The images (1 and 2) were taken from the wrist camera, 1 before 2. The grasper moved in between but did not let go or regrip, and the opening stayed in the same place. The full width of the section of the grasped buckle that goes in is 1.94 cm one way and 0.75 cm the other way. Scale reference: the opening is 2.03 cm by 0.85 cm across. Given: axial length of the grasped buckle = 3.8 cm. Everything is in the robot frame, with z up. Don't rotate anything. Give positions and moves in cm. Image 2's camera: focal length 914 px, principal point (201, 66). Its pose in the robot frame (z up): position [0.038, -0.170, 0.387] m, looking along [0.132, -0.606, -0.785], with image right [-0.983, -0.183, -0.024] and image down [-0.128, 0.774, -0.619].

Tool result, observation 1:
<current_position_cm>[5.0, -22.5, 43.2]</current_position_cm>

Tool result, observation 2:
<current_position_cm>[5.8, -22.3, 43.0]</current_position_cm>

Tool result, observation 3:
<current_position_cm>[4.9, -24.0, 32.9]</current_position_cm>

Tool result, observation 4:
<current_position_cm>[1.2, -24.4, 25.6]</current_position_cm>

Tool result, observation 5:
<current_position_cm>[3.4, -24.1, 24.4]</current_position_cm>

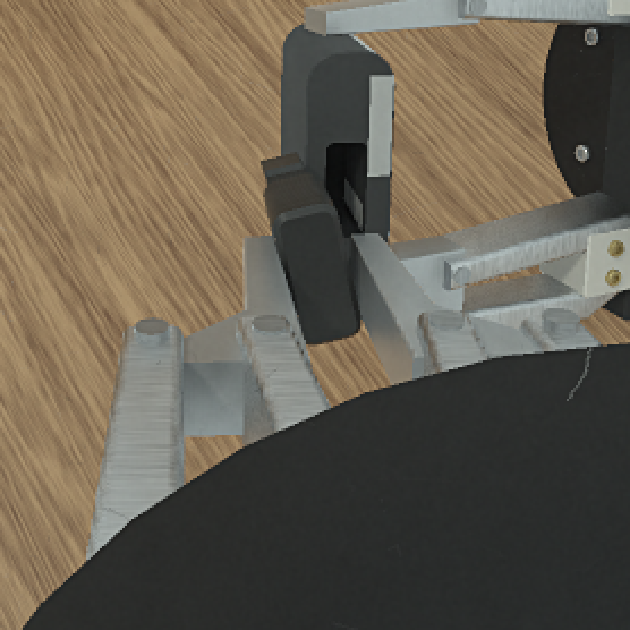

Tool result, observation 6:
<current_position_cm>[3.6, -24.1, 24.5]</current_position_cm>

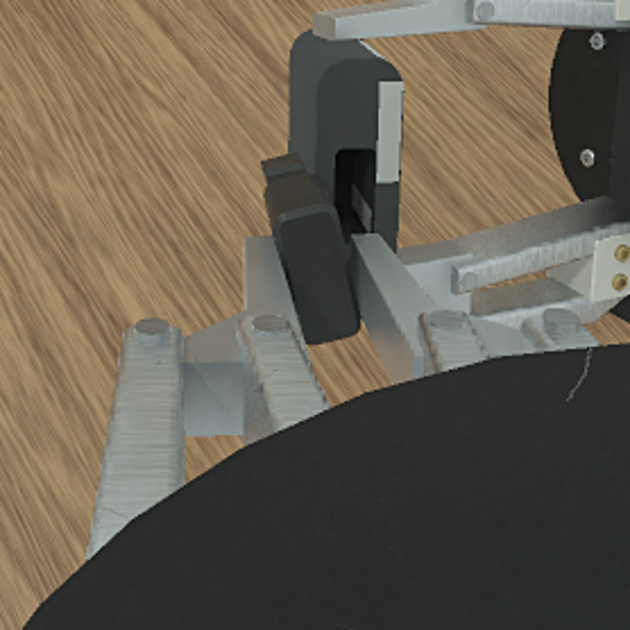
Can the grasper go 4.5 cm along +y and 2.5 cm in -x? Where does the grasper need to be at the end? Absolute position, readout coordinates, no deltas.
[1.1, -19.6, 24.5]
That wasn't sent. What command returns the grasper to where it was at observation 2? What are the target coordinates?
[5.8, -22.3, 43.0]
